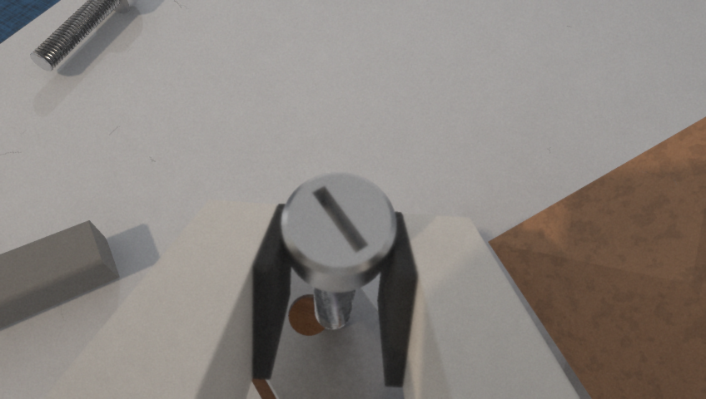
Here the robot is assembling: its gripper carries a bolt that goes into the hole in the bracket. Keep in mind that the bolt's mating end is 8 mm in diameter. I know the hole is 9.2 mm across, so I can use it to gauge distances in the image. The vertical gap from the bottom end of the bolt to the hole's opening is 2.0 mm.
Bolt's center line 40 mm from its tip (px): (338, 237)
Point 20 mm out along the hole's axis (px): (310, 286)
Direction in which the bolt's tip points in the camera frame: [-0.06, 0.48, 0.87]
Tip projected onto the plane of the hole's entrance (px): (332, 314)

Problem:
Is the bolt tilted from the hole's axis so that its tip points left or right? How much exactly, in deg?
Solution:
Right, 2°

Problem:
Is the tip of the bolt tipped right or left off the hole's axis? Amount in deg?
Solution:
Right, 2°
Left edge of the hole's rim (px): (288, 314)
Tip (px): (332, 311)
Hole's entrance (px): (309, 314)
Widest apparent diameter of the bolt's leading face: 35 px
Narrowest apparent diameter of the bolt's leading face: 35 px
